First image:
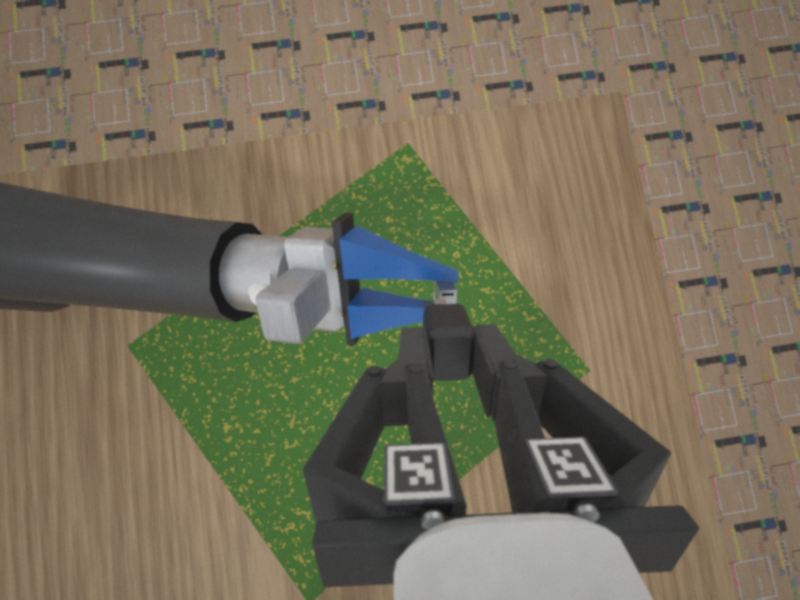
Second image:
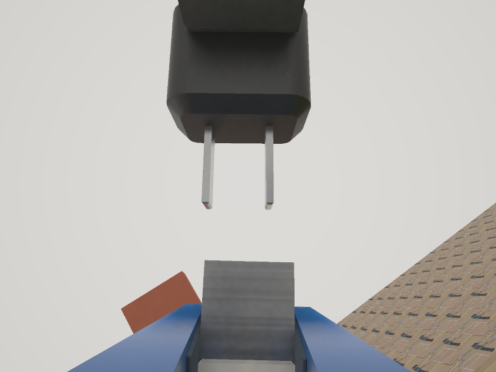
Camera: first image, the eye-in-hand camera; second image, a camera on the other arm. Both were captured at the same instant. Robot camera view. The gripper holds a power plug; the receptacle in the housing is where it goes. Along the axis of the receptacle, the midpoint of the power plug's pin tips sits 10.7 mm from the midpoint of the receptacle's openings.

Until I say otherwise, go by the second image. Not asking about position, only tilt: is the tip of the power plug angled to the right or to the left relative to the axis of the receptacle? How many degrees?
right, 1°
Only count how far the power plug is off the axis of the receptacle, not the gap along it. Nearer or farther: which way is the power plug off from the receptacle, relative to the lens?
Nearer
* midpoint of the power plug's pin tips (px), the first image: (439, 310)
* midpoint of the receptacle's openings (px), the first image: (447, 304)
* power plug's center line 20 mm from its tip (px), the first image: (444, 329)
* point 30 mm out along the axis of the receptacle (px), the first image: (457, 333)
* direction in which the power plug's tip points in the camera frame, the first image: [-0.03, -0.47, 0.88]
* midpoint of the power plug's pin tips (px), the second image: (238, 207)
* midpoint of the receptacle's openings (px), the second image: (249, 262)
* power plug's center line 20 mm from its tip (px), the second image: (239, 117)
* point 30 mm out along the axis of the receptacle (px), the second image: (252, 133)
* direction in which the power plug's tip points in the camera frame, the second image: [-0.01, 0.97, -0.26]
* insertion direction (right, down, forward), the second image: [-0.02, 0.96, -0.27]
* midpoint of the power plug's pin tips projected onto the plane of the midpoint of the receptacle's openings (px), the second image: (236, 260)
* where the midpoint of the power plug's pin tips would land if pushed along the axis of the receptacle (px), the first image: (436, 300)
